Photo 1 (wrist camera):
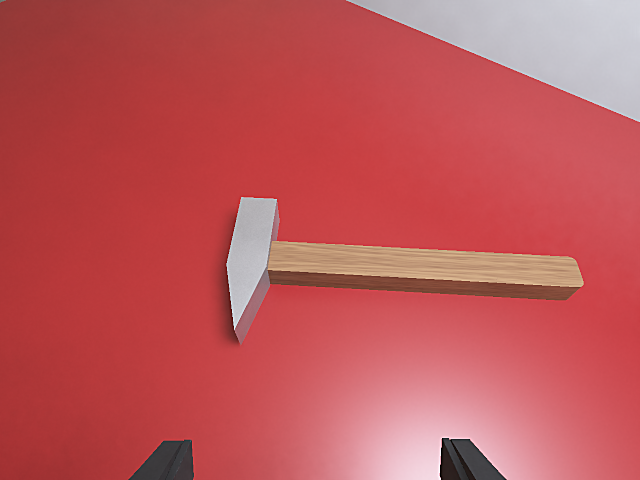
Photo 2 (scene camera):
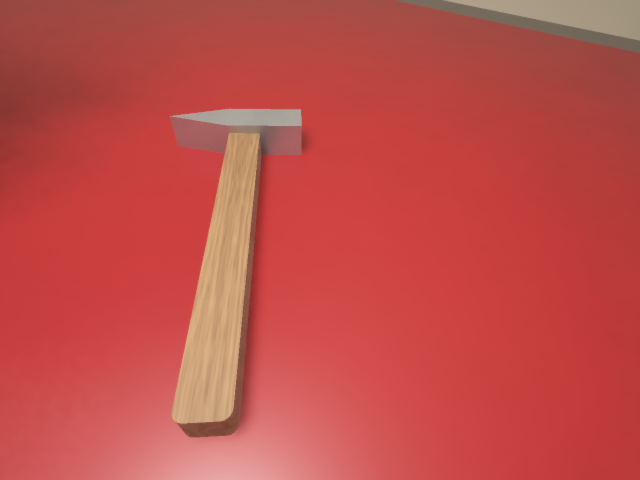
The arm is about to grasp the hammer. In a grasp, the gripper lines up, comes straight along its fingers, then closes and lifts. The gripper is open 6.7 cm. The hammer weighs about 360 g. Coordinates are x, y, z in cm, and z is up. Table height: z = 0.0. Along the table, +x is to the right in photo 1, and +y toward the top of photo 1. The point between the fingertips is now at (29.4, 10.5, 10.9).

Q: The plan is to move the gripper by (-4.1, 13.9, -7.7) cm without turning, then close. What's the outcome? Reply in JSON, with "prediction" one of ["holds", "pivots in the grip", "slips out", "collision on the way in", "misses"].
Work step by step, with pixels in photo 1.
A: Open fingertips: (196, 220) and (305, 220)
Their height above the table: 3.2 cm
Way in: clear.
Between the pads: nothing. They close 0.6 cm to the side of it.
Answer: {"prediction": "misses"}

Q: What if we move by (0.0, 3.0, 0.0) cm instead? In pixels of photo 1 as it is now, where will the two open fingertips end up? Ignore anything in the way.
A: (209, 349) and (424, 349)

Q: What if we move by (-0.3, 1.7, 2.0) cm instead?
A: (172, 373) and (437, 372)
